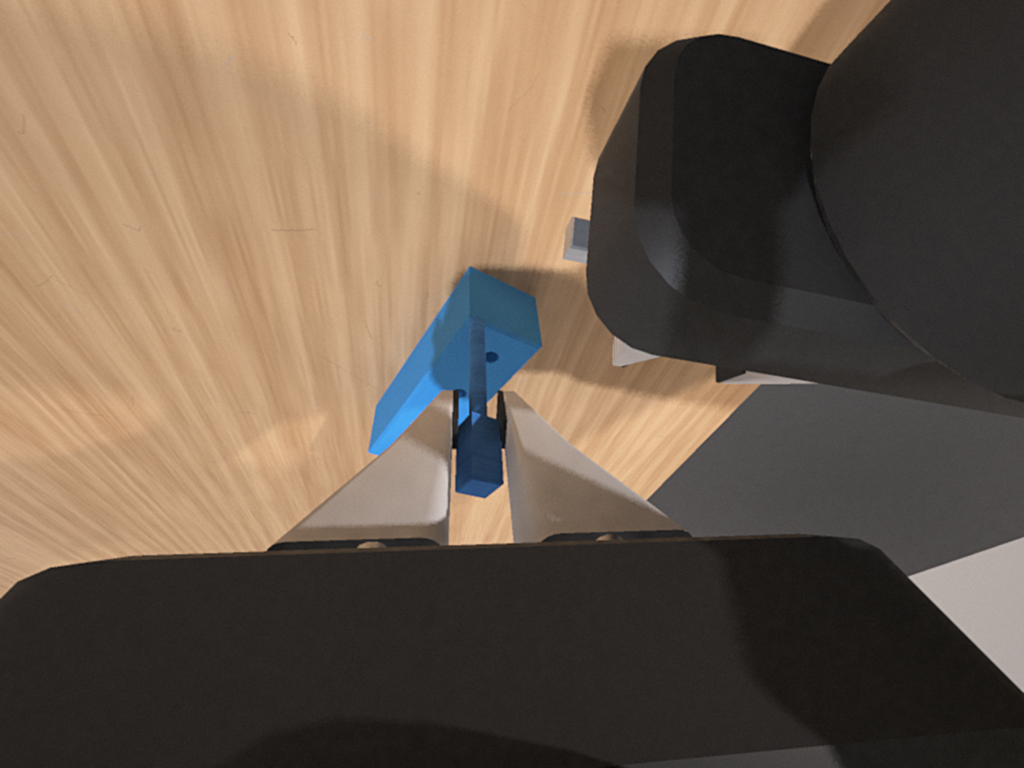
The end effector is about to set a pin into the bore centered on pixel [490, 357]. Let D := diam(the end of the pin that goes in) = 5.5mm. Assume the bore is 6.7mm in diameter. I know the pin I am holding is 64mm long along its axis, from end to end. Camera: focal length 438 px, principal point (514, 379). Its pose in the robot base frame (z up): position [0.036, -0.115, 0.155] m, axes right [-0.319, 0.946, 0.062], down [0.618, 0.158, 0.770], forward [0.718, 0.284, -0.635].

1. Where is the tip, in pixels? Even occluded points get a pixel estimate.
(477, 321)
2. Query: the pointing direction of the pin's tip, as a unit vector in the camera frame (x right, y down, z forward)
[-0.06, -0.77, 0.64]
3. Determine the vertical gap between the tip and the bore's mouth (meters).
0.007
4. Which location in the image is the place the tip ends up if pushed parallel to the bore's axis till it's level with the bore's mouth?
(477, 308)
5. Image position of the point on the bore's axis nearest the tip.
(491, 370)
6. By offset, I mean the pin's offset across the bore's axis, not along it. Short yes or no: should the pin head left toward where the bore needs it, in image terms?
No
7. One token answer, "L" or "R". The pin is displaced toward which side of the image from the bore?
L
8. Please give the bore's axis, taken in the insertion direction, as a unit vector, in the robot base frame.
[0.00, 0.00, -1.00]
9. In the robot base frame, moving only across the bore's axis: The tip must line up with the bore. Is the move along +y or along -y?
+y
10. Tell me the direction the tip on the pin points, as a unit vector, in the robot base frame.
[0.00, 0.00, -1.00]
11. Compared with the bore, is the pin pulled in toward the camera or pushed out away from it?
Pulled in
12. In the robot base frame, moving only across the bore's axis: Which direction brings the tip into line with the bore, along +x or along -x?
+x
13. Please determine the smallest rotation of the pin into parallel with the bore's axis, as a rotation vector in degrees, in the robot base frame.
[0, 0, 0]
